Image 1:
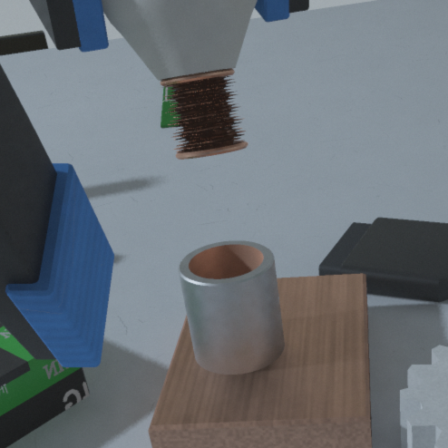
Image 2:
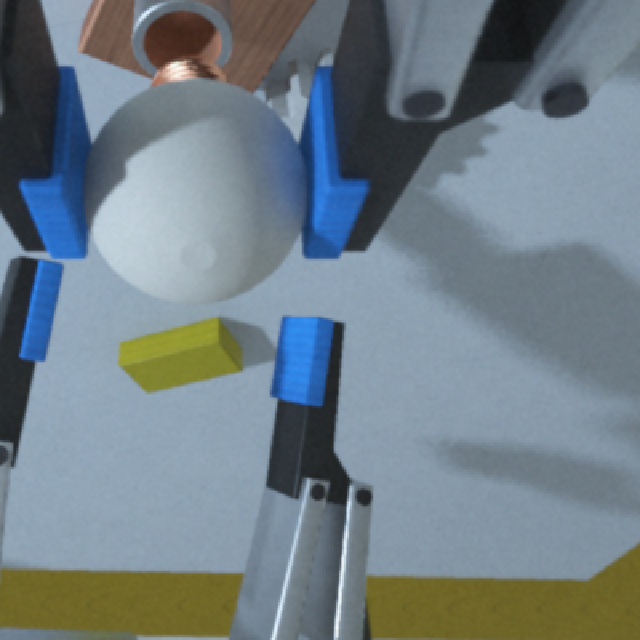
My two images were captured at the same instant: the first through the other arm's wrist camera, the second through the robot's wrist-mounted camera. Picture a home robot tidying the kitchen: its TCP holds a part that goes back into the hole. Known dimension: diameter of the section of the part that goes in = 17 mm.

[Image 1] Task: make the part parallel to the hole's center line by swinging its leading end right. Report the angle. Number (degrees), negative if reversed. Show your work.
Leading end at [212, 153]
30 mm back along its center line: [184, 10]
If it were straight, that would be at [190, 11]
The difference has a component of 6.2 px left
At about 4.84 px/mm, that's 6.2 / 4.84 = 1.3 mm
Its tail end leans asin(1.3 / 30) = 2° that way, so its leading end points right
=> -2
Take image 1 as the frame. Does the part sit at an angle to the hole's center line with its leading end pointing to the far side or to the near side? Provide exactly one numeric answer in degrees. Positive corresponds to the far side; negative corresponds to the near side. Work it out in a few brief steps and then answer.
If it were straight, the part would be seen about 71° from end-on
It's seen about 86° from end-on
Its tail end leans 86 - 71 = 15° to the far side, so its leading end points to the near side
=> -15
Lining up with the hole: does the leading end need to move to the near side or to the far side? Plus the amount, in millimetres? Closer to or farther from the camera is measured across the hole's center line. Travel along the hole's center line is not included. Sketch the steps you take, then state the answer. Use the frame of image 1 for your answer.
Image 1: leading end at [212, 153], hole at [226, 261]
Image 2: leading end at [191, 94], hole at [182, 44]
Let g be the gap along the axis, d the offset away from image 1's camera, and s the offset to the right in image 1
s ≈ 0.7 mm
In image 1 it looks 24.2 mm out along the axis: 0.9 g + 0.44 d = 24.2
In image 2 it looks 9.6 mm out along the axis: 0.58 g - 0.8 d + 0.17 s = 9.6
Solving: g = 24.1 mm, d = 5.6 mm
=> 5.6 mm to the near side
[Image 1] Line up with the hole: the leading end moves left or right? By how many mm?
0.7 mm left
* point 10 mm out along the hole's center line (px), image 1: [219, 221]
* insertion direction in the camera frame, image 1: [0.07, 0.84, 0.54]
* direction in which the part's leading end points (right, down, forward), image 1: [0.15, 0.94, 0.31]
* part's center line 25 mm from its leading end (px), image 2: [193, 153]
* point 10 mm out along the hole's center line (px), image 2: [181, 72]
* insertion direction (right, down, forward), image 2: [0.00, -0.76, 0.65]
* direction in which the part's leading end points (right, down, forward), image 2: [-0.02, -0.56, 0.83]
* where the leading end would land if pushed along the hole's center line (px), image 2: [191, 24]
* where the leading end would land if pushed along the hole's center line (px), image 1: [227, 250]
